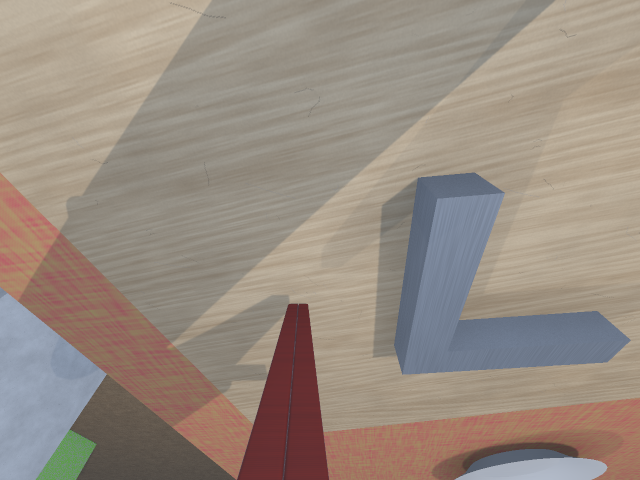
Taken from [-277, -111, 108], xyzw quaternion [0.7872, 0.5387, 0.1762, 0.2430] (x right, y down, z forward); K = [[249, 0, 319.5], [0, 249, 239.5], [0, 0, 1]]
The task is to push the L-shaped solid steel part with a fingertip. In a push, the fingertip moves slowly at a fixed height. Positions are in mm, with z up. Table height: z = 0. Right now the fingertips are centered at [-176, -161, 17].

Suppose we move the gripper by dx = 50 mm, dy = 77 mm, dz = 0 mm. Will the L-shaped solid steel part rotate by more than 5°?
No.

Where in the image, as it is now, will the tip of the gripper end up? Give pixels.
[448, 329]
